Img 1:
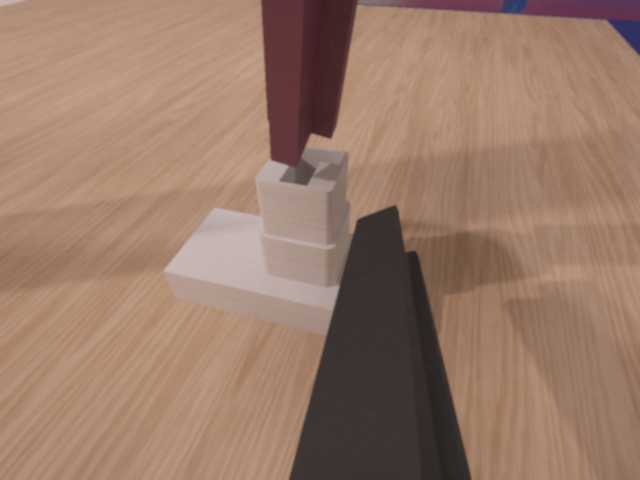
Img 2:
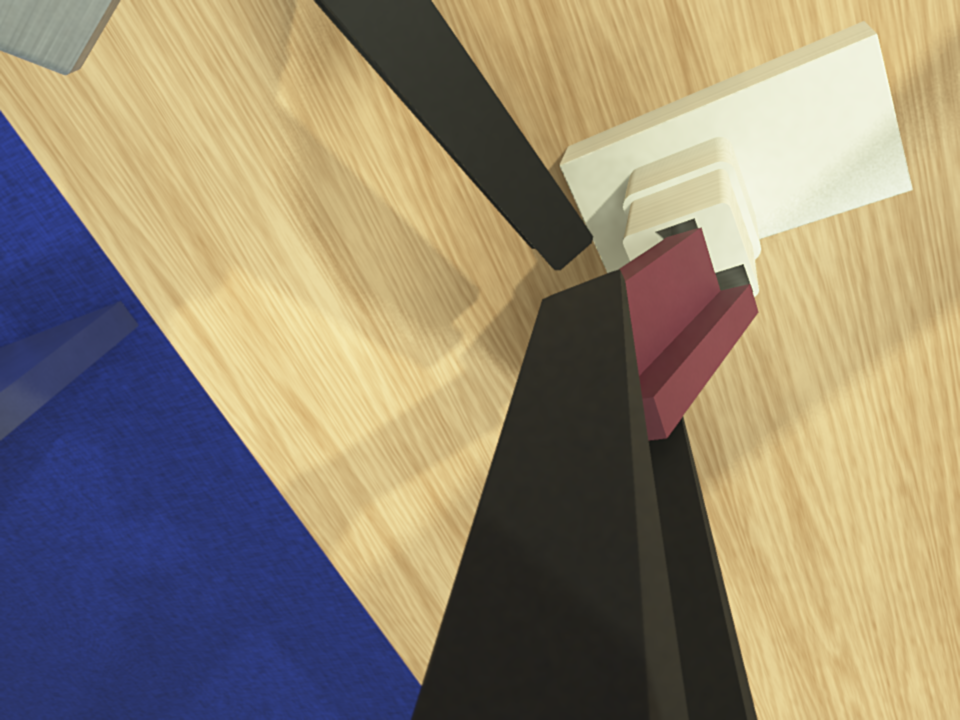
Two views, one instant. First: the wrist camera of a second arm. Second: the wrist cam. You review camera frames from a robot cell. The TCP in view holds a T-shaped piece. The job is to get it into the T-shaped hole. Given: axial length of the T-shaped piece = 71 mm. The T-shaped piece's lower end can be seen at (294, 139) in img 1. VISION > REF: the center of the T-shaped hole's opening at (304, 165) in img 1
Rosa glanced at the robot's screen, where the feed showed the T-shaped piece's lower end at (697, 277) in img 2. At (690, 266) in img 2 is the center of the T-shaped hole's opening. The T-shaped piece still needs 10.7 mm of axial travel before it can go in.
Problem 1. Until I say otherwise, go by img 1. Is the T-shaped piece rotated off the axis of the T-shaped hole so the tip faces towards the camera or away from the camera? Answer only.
away
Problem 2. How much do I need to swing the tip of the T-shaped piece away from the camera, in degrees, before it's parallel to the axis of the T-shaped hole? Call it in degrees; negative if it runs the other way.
-19
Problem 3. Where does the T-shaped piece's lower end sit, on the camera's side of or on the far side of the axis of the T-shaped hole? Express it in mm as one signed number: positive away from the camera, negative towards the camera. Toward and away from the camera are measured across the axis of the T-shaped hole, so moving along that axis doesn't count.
-0.6
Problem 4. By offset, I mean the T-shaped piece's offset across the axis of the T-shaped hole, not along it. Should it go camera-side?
No.
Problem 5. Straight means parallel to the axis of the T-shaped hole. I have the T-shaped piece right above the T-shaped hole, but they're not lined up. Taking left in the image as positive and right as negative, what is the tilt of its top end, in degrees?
-4°
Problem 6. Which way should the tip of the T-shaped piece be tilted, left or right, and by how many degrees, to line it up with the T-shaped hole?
Right, 4 degrees
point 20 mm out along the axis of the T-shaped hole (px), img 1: (301, 111)
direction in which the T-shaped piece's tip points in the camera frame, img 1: [-0.09, 0.47, 0.88]
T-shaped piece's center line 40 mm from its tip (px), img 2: (643, 326)
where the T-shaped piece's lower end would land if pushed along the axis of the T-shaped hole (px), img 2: (697, 258)
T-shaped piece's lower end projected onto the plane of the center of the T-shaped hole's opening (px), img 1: (296, 166)
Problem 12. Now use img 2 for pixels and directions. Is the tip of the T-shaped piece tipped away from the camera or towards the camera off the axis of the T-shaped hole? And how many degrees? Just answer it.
away, 13°
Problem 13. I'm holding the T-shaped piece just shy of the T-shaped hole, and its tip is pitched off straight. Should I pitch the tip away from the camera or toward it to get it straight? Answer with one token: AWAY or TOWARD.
TOWARD
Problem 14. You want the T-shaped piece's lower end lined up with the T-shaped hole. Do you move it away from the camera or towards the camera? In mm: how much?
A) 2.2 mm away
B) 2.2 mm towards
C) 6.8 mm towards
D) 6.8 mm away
A
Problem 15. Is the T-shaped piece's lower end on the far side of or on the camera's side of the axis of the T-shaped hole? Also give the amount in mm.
camera's side, 2.2 mm
